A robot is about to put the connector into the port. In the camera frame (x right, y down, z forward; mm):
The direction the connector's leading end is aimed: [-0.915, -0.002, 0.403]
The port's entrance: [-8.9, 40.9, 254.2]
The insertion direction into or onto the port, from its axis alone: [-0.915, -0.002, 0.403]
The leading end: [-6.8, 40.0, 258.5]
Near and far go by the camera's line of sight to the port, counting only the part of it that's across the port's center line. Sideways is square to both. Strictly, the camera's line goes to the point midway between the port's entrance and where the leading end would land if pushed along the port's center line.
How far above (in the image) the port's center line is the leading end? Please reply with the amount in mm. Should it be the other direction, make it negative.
+2

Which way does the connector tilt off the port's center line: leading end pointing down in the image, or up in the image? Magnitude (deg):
0°

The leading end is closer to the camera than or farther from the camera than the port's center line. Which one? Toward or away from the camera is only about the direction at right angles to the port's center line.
Farther
